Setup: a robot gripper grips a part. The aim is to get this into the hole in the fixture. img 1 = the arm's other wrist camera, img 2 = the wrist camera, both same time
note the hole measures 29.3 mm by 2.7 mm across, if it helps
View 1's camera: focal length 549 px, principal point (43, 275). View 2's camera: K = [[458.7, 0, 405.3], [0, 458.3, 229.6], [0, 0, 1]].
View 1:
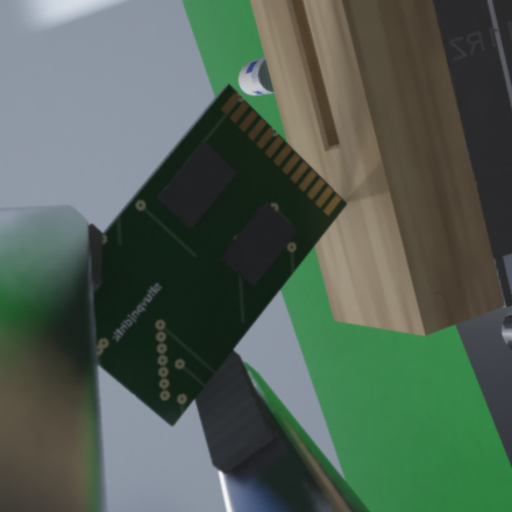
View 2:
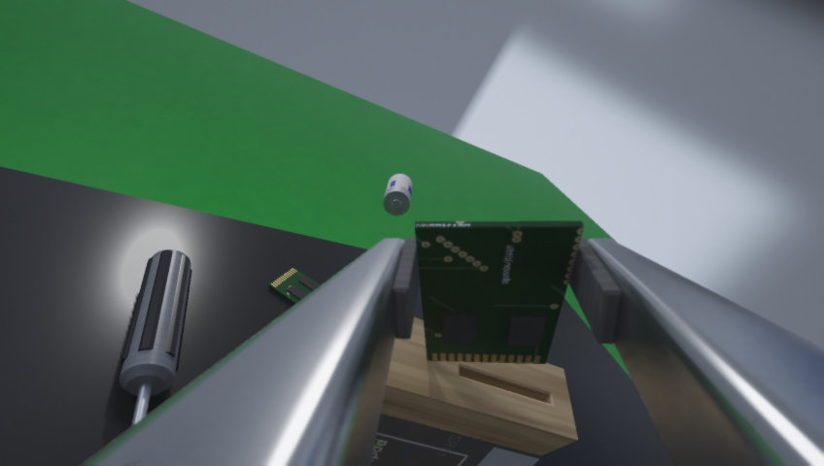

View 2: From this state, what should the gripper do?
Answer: Tilt the part's back end 20 degrees toward the bottom of the picture and 26 degrees away from the viewer, pivoting on its tip. Shift the part 0.79 cm toward the bottom of the picture and 0.96 cm away from the viewer. Then slide it straight in.
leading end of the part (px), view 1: (287, 145)
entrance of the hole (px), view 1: (309, 58)
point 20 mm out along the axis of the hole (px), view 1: (197, 89)
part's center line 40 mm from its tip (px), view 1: (132, 337)
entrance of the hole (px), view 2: (507, 385)
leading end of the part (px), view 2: (485, 359)
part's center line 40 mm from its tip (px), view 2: (495, 250)
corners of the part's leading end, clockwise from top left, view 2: (427, 355), (544, 358), (545, 364), (427, 361)
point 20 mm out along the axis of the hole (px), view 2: (560, 352)
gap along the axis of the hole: 0.76 cm
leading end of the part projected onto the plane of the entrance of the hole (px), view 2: (467, 372)
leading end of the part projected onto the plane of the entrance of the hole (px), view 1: (328, 133)

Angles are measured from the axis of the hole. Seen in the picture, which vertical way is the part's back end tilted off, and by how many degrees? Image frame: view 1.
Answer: Down, 32°

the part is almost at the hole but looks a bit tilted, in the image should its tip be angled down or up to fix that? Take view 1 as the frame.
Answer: its tip should be angled down.
